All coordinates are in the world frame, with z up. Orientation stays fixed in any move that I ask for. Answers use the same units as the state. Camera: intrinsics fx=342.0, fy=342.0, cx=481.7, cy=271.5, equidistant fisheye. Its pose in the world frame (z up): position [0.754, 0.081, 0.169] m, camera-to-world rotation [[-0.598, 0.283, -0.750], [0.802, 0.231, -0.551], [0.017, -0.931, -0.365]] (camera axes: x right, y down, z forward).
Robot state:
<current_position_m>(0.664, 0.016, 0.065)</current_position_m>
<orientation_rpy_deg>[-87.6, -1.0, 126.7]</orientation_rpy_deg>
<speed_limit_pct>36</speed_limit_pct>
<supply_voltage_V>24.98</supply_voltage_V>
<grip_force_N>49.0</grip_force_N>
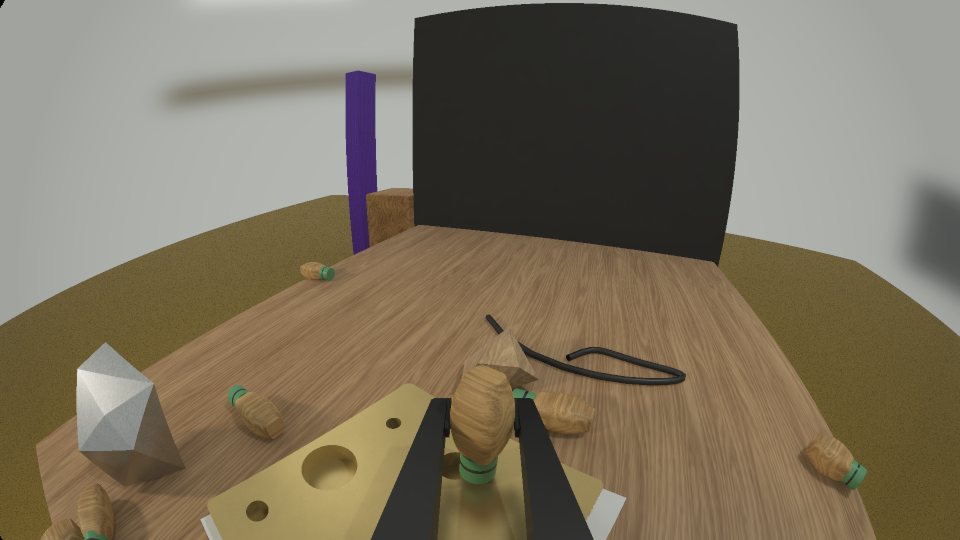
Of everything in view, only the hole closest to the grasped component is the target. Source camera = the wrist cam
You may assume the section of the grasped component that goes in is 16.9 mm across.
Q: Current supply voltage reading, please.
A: 24.98 V
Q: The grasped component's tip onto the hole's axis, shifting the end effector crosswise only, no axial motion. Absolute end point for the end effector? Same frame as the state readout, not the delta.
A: (0.666, 0.004, 0.065)
